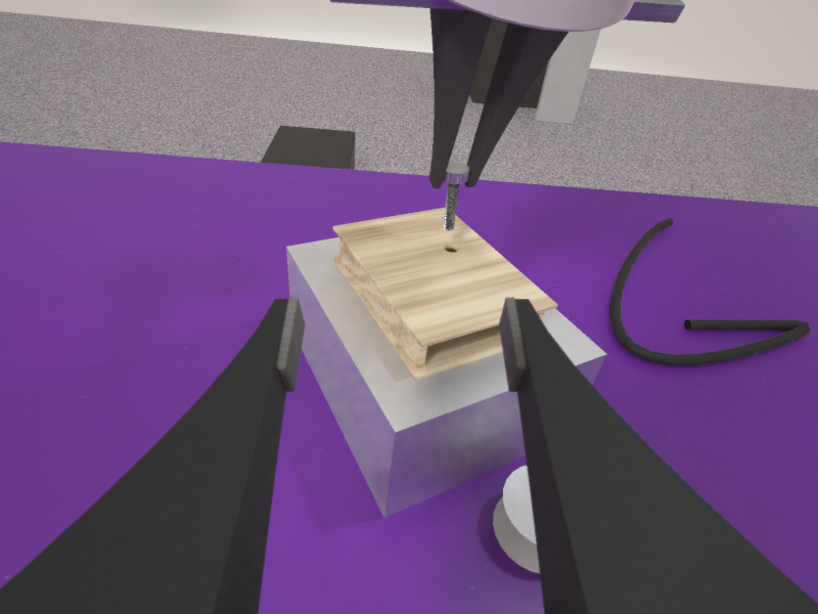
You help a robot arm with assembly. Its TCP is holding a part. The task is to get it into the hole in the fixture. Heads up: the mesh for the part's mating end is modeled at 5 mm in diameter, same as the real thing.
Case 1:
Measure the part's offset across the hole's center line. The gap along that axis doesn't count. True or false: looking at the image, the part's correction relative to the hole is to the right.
True
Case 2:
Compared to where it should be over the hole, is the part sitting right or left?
left
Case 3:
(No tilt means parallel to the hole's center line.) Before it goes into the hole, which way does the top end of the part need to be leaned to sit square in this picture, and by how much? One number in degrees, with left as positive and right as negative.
-3°
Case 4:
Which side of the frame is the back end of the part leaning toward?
Left
